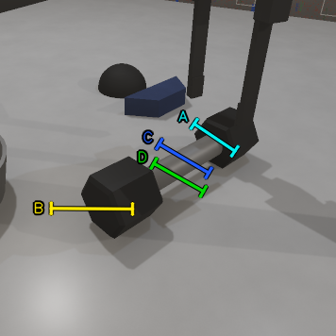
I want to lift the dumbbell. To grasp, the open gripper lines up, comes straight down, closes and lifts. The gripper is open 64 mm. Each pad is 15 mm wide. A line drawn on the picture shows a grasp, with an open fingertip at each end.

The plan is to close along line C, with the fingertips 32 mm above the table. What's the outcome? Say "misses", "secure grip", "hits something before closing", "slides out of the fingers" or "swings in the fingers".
slides out of the fingers
